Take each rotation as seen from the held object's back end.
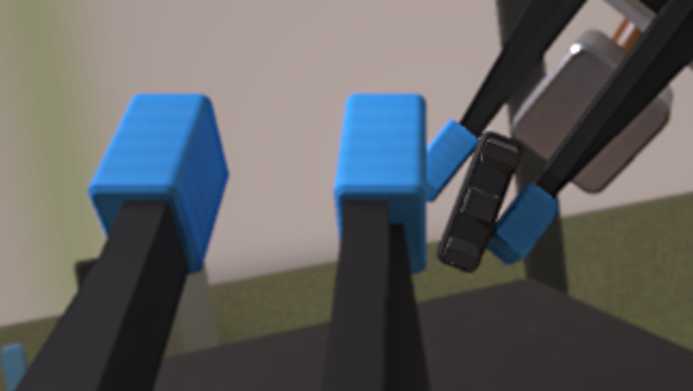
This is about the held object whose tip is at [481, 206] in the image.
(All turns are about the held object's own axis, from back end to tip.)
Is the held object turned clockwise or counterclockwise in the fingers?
clockwise

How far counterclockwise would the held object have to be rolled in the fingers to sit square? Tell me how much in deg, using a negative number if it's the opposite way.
17.8
